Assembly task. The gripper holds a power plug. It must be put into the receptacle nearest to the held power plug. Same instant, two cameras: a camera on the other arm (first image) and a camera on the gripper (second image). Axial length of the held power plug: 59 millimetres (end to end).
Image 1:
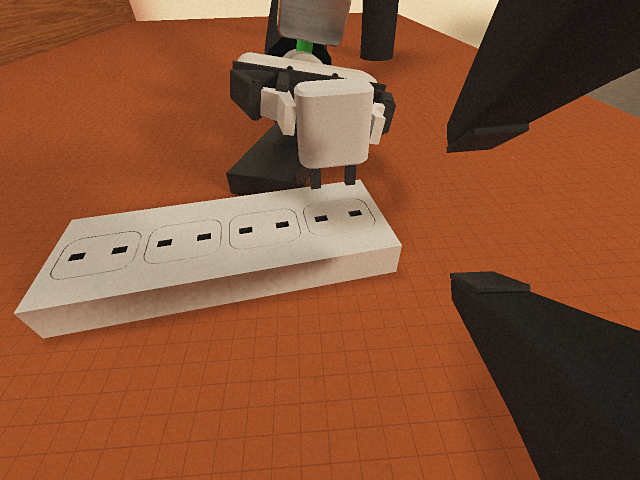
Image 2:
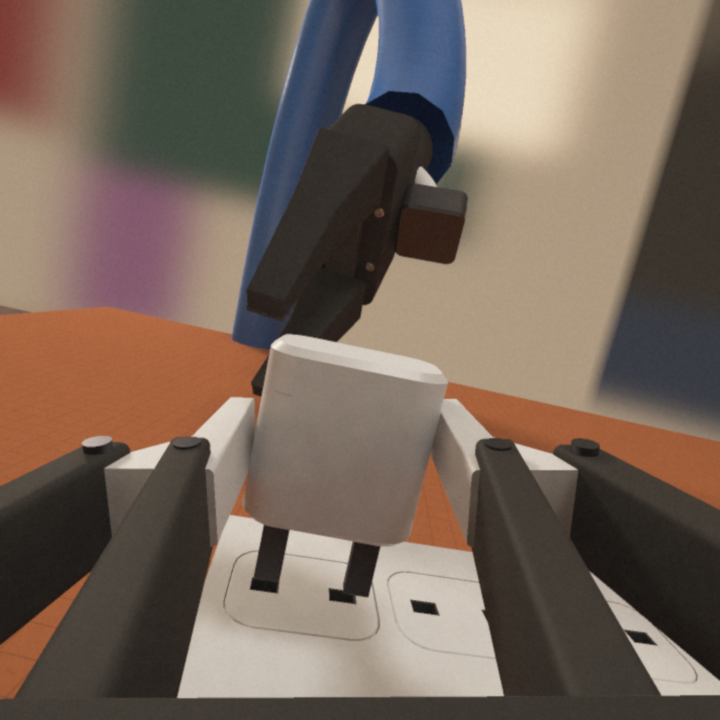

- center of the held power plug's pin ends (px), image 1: (332, 185)
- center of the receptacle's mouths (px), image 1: (338, 215)
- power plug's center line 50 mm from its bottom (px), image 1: (333, 102)
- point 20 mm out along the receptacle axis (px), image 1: (338, 188)
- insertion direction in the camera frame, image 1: [0.02, 0.74, 0.67]
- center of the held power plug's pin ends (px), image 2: (311, 584)
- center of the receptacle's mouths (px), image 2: (304, 590)
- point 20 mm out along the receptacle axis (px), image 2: (317, 525)
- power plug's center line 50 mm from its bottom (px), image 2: (353, 389)
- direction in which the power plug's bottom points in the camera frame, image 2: [-0.21, 0.97, 0.16]
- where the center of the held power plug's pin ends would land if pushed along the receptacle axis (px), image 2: (301, 629)
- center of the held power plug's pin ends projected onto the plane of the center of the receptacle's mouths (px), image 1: (332, 202)

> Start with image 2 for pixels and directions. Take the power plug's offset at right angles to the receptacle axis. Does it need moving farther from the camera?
Yes.

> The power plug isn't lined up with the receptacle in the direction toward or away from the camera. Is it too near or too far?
Too near

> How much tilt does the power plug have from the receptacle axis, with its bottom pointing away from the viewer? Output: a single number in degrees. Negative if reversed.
0

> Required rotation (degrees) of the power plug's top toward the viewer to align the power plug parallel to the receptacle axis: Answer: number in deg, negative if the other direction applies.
0

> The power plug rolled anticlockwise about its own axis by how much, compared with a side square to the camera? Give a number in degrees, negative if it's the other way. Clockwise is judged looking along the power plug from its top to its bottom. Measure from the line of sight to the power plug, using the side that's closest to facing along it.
+4

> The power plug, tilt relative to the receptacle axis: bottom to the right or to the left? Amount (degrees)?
0 deg

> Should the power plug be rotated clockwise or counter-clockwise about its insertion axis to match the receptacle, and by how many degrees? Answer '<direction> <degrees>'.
counter-clockwise 3

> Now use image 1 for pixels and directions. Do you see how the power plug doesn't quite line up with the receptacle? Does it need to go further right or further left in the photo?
It needs to go further right.
